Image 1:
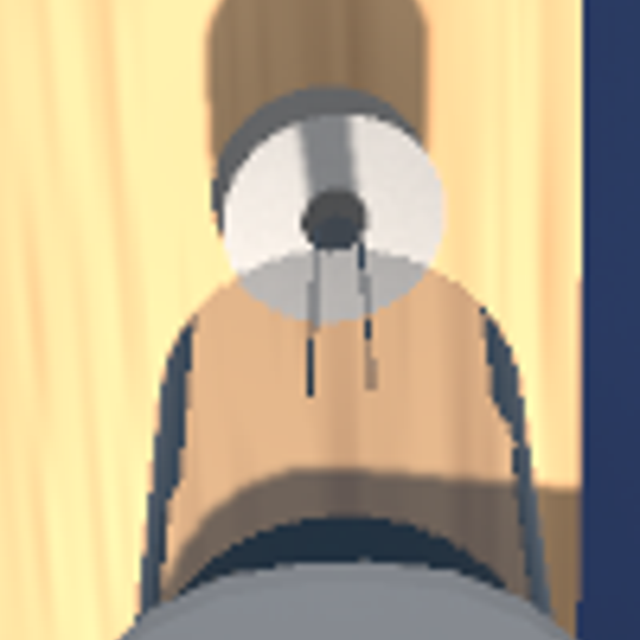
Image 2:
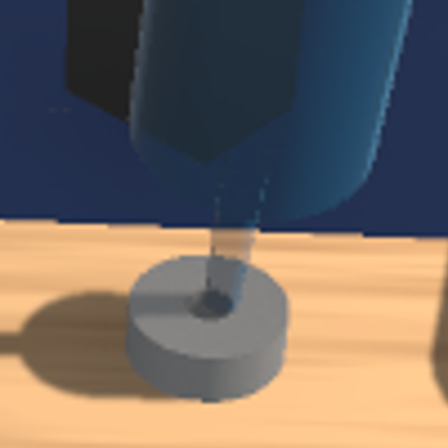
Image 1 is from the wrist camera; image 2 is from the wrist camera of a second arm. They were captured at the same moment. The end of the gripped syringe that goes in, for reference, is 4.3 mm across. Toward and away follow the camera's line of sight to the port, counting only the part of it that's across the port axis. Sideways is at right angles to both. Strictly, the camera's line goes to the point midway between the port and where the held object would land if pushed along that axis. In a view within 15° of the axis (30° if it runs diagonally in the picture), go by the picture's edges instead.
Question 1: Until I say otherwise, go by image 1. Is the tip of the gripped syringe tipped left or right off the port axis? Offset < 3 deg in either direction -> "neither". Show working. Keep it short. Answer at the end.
Tip at (338, 237)
30 mm back along its center line: (341, 461)
If it were straight, that would be at (423, 435)
The difference has a component of 85.8 px left
At about 16.48 px/mm, that's 85.8 / 16.48 = 5.2 mm
Its back end leans asin(5.2 / 30) = 10° that way, so its tip points right
=> right

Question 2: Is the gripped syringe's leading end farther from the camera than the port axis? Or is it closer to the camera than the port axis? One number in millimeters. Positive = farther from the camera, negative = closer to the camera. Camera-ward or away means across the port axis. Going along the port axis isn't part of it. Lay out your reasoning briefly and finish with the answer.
Image 1: tip at (338, 237), port at (334, 220)
Image 2: tip at (221, 300), port at (209, 304)
Let g be the gap along the axis, d the offset away from image 1's camera, and s the offset to the right in image 1
s ≈ -0.2 mm
In image 1 it looks 1.2 mm out along the axis: 0.43 g + 0.9 d = 1.2
In image 2 it looks 0.5 mm out along the axis: 0.77 g + 0.25 d + 0.58 s = 0.5
Solving: g = 0.4 mm, d = 1.1 mm
=> 1.1
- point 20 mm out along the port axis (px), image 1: (388, 343)
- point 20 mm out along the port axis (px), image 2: (223, 139)
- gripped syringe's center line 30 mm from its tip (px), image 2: (261, 80)
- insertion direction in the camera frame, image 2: [-0.08, 0.85, 0.51]
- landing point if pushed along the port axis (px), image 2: (220, 304)
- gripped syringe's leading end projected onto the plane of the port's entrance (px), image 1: (337, 234)

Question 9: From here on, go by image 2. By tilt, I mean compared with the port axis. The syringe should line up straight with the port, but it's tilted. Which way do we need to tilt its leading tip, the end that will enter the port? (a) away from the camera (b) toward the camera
b

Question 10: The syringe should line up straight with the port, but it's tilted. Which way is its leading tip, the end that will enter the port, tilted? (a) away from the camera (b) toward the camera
a
